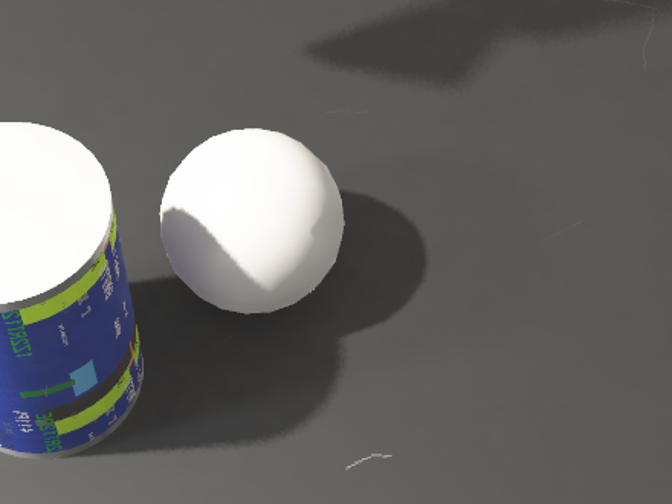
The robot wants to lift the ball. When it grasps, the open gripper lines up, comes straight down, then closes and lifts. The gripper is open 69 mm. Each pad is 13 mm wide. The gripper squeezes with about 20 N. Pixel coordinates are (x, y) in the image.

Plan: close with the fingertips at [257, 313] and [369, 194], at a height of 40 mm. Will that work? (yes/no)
no
